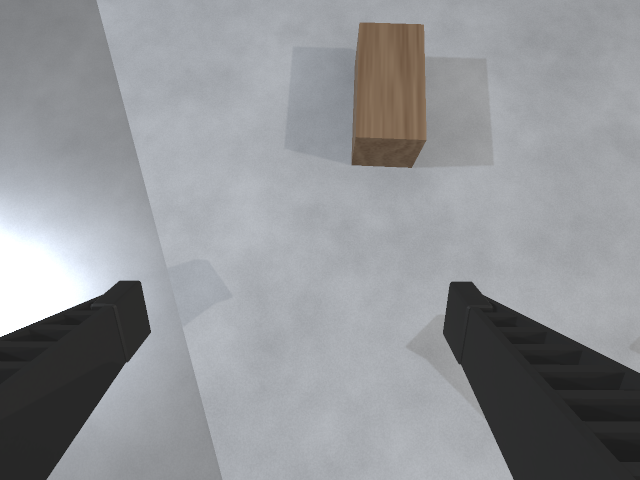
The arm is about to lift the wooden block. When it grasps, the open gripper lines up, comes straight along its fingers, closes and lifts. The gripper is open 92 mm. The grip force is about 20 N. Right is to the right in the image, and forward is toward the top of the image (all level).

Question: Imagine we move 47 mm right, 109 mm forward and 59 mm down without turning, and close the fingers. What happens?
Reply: It's held firmly, and lifts cleanly.

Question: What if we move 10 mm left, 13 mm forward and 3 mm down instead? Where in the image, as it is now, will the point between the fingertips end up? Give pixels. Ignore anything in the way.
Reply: (265, 268)

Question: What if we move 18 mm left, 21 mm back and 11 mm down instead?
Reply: (242, 376)

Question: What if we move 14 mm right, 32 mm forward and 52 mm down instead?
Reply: (335, 245)

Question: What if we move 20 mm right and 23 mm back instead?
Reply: (362, 389)

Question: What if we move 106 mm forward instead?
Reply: (300, 25)

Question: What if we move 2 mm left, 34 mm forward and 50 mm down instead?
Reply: (300, 240)

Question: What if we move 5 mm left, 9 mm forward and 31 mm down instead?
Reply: (289, 288)

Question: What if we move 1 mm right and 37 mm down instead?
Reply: (304, 313)
